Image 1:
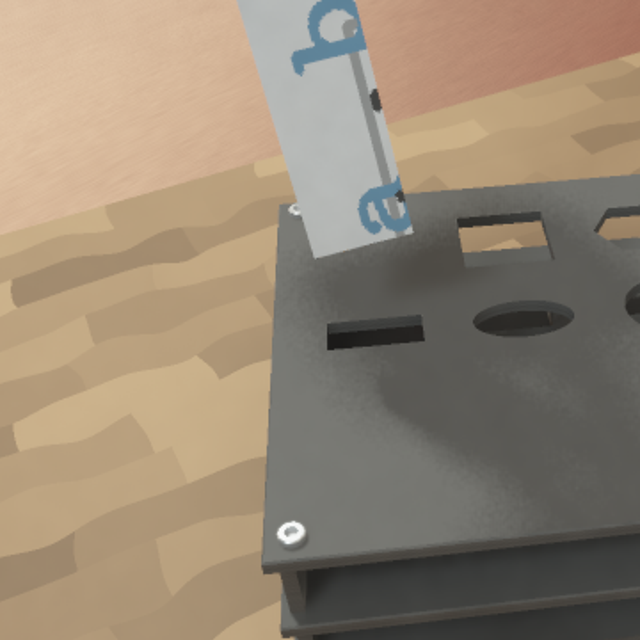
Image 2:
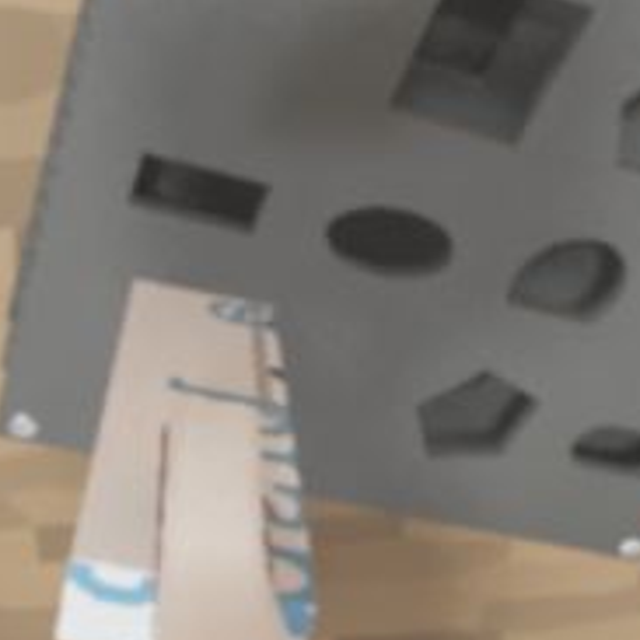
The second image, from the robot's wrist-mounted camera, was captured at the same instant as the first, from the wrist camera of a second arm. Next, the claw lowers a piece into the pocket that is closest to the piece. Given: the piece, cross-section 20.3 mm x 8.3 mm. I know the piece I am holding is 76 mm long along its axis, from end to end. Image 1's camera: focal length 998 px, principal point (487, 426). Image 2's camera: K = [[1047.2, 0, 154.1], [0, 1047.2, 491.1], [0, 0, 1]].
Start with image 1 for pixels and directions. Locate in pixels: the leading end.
(362, 240)

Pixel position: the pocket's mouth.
(375, 332)

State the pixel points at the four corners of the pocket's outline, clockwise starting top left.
(326, 323), (421, 314), (424, 341), (327, 350)

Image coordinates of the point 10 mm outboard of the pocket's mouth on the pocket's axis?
(370, 296)

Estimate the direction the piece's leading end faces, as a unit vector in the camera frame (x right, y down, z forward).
[0.20, 0.86, 0.46]

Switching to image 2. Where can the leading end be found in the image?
(197, 320)

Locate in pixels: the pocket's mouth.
(199, 195)

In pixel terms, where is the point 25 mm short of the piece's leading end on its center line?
(194, 385)

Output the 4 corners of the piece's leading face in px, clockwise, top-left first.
(134, 279), (272, 306), (258, 359), (124, 333)

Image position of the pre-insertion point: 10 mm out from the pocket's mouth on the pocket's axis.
(202, 229)

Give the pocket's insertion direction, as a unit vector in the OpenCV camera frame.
[-0.01, -0.73, 0.68]

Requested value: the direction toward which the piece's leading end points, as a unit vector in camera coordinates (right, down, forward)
[0.05, -0.47, 0.88]

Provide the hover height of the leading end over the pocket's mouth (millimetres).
27.2 mm

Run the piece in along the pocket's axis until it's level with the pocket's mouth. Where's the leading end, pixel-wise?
(191, 217)

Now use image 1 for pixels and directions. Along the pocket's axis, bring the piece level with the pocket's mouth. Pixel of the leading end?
(376, 344)

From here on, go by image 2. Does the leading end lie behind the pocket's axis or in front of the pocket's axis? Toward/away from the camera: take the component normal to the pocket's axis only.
Behind

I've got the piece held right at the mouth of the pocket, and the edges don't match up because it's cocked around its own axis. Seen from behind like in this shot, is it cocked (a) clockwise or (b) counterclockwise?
b

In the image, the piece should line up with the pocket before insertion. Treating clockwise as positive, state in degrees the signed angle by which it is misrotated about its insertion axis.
-6°

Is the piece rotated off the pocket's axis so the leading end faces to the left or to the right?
Right

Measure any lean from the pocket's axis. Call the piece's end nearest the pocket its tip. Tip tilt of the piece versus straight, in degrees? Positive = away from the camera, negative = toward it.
+19°

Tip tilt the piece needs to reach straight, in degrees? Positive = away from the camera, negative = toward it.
-19°
